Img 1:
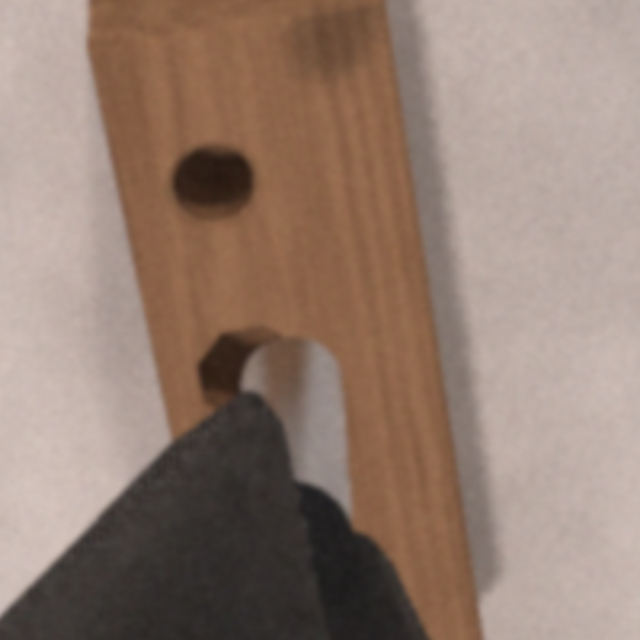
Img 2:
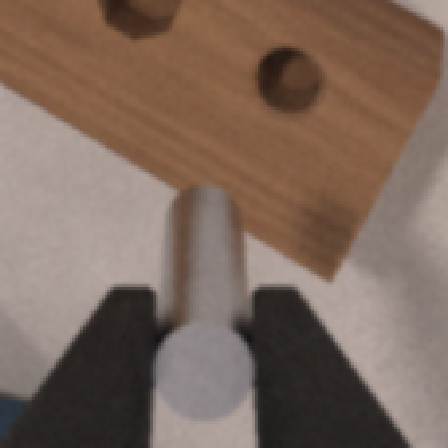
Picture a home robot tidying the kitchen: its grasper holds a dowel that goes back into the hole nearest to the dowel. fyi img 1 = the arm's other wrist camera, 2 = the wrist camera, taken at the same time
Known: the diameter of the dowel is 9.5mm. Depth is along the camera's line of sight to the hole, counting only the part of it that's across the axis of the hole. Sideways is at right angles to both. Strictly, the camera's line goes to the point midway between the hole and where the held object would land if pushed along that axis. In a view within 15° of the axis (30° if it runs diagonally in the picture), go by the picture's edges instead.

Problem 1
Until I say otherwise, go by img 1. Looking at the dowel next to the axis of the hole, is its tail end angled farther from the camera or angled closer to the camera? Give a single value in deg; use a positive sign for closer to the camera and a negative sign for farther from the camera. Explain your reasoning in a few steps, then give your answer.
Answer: Leading end at x=292, y=385
10 mm back along its center line: x=291, y=426
If it were straight, that would be at x=305, y=442
The difference has a component of 17.8 px closer to the camera
At about 10.0 px/mm, that's 17.8 / 10.0 = 1.8 mm
Its tail end leans asin(1.8 / 10) = 10° that way, so its leading end points farther from the camera
Answer: 10
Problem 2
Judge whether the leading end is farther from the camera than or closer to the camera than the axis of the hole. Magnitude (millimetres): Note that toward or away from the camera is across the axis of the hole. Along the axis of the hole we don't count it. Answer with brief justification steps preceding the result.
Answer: Img 1: leading end at x=292, y=385, hole at x=214, y=186
Img 2: leading end at x=203, y=225, hole at x=286, y=82
Let g be the gap along the axis, d the offset away from img 1's camera, and s the offset to the right in img 1
s ≈ 3.9 mm
In img 1 it looks 19.5 mm out along the axis: 0.39 g + 0.92 d - 0.02 s = 19.5
In img 2 it looks -2.3 mm across the axis (right is positive): -1.0 d - 0.06 s = -2.3
Solving: g = 45.3 mm, d = 2.1 mm
Answer: 2.1 mm farther
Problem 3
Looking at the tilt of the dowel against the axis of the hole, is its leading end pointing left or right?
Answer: Right
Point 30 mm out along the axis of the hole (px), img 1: x=234, y=300
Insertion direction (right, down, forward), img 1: [-0.09, -0.29, 0.95]
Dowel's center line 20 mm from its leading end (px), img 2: x=203, y=309
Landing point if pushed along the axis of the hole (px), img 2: x=263, y=97
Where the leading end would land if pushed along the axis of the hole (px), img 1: x=248, y=195
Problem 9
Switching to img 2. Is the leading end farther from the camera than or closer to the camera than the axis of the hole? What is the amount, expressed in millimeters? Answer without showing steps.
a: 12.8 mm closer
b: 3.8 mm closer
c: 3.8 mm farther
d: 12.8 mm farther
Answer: c
